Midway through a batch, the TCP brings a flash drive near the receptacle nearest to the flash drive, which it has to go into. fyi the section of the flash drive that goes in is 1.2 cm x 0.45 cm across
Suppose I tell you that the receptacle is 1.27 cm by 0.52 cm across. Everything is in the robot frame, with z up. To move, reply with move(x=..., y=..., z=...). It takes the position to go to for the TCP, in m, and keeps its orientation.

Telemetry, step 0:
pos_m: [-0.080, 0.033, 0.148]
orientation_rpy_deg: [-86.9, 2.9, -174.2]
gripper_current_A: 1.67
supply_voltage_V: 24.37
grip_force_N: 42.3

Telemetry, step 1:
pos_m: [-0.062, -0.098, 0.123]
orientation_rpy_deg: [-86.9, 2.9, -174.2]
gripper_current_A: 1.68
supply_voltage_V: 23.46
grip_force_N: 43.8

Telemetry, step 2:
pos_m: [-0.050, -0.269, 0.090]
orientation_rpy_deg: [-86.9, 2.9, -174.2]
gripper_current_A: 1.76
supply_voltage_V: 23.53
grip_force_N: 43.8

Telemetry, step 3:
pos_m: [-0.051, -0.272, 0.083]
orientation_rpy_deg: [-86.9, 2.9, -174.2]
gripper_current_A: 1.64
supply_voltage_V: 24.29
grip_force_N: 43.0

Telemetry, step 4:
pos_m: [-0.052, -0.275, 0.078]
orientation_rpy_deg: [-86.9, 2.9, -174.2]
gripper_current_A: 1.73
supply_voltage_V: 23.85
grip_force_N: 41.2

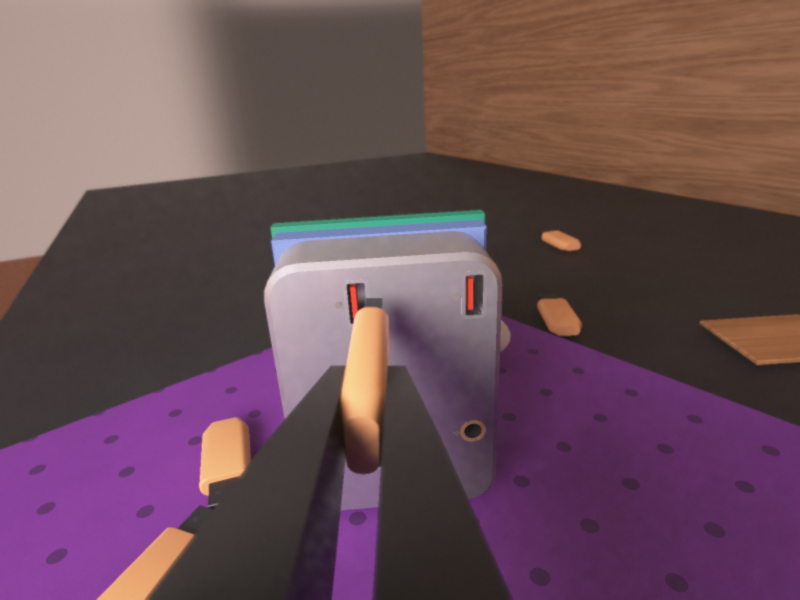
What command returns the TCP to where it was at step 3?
move(x=-0.051, y=-0.272, z=0.083)
